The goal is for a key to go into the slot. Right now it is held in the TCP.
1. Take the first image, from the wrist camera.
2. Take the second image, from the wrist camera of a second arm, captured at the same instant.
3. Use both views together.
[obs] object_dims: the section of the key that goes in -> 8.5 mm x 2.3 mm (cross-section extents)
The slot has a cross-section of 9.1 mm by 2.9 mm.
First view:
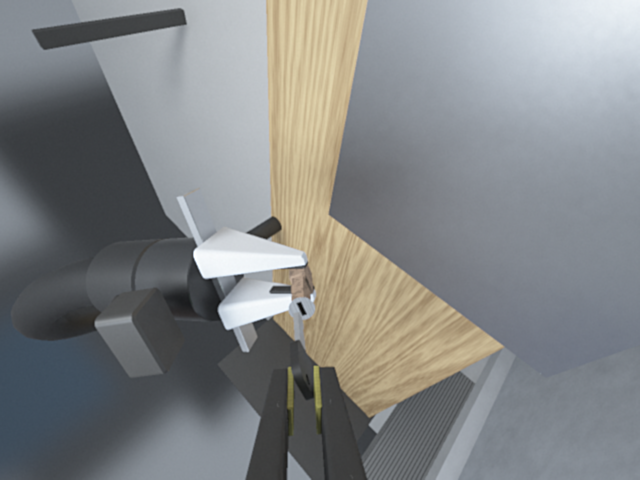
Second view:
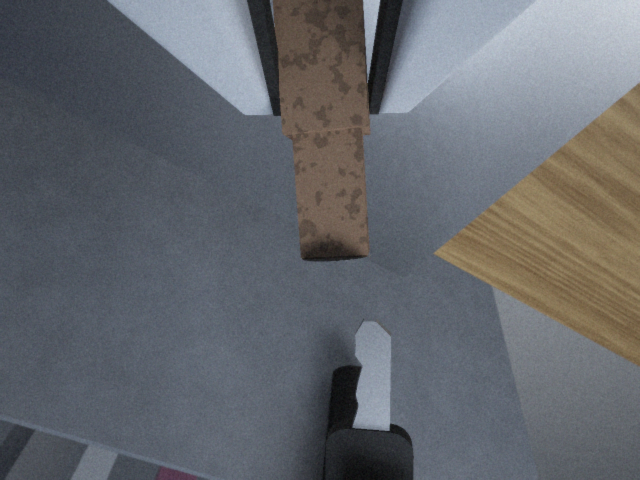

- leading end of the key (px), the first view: (298, 315)
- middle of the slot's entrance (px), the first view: (301, 308)
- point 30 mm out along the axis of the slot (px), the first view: (302, 348)
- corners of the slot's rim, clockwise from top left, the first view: (296, 303), (301, 301), (307, 314), (302, 316)
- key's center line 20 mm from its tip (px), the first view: (300, 345)
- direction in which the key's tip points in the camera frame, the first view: [-0.12, -0.42, 0.90]
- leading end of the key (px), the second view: (370, 319)
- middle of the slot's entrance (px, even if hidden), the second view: (336, 256)
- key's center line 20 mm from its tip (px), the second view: (369, 411)
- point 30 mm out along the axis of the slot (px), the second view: (345, 397)
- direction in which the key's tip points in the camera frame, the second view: [-0.01, -0.99, -0.12]
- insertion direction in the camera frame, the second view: [-0.07, -0.99, -0.08]
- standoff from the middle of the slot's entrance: 13.5 mm
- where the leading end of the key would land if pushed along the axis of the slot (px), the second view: (366, 254)
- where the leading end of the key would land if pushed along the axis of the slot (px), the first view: (298, 299)

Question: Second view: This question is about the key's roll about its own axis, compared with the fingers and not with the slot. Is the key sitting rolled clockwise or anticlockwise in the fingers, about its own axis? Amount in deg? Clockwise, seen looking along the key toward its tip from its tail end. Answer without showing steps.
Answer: 19.7° anticlockwise

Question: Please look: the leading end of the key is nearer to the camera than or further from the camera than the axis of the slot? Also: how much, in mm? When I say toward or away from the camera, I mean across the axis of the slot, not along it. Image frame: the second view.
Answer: 0.1 mm nearer

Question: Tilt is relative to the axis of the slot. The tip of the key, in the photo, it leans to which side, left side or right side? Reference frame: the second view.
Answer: right

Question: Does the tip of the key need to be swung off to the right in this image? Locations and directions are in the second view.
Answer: No.

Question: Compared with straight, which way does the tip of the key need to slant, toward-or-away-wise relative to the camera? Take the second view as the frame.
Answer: Away from the camera

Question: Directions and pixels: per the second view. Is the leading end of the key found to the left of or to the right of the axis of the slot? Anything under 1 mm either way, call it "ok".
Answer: right

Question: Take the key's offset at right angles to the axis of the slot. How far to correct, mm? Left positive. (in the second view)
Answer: 6.1 mm
